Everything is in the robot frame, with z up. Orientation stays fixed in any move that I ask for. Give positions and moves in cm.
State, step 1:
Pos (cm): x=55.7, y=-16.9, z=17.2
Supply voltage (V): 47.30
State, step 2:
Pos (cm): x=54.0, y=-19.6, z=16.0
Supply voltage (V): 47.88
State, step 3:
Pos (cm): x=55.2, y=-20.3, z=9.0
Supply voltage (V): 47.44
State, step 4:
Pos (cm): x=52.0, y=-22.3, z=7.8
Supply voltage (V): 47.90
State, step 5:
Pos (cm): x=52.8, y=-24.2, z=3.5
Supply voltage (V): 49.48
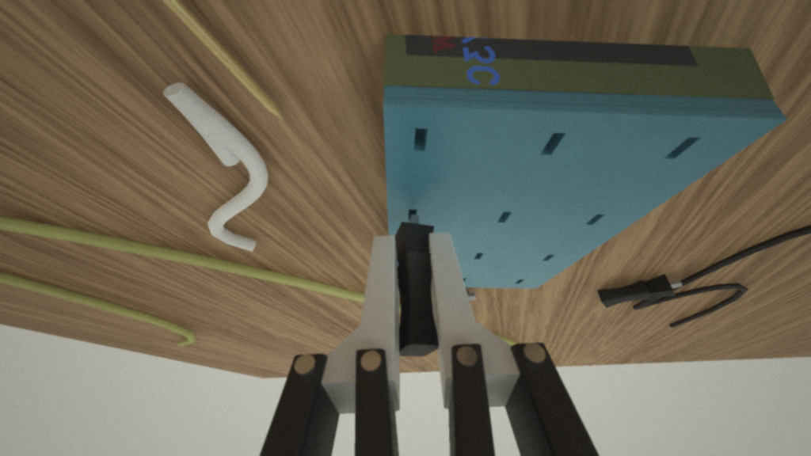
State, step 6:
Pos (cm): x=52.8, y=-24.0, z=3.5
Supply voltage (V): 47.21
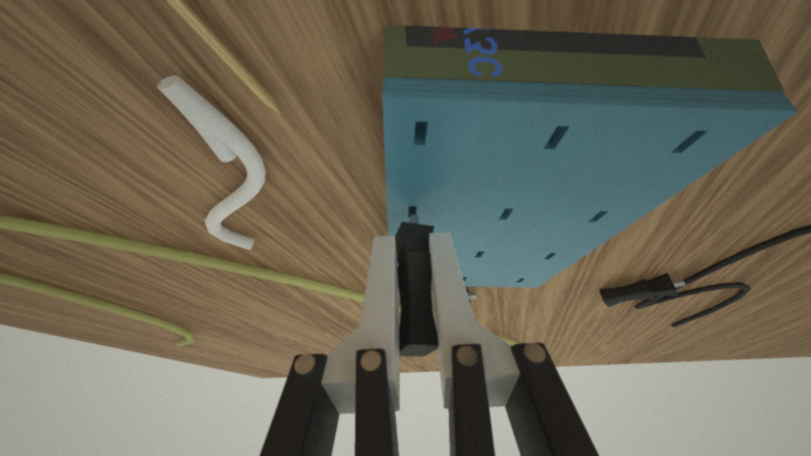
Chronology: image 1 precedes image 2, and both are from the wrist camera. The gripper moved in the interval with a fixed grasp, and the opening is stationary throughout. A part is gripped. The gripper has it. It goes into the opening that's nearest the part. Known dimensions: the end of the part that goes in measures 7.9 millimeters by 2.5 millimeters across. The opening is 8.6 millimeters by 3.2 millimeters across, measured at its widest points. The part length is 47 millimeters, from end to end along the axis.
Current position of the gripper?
x=52.8, y=-24.0, z=3.5
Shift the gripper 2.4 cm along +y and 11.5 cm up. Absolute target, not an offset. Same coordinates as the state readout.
x=52.8, y=-21.6, z=15.0
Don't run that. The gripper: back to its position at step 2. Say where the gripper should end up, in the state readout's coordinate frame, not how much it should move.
x=54.0, y=-19.6, z=16.0
